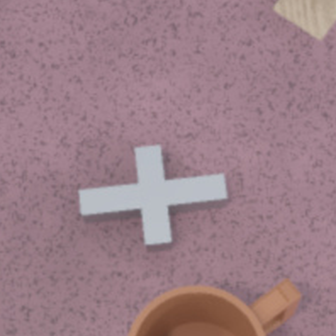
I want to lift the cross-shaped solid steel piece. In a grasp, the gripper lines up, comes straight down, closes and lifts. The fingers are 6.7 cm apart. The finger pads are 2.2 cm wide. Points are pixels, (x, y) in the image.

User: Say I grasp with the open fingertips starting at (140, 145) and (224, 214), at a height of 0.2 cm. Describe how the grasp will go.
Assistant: It's held firmly, and lifts cleanly.
